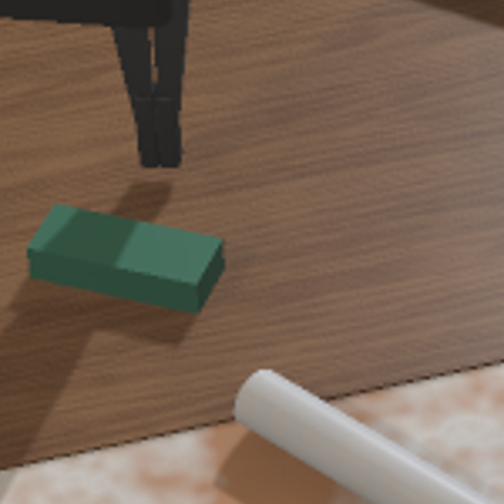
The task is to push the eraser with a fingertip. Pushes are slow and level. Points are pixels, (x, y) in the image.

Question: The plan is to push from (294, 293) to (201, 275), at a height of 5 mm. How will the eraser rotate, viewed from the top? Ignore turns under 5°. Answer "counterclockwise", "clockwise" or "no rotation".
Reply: no rotation
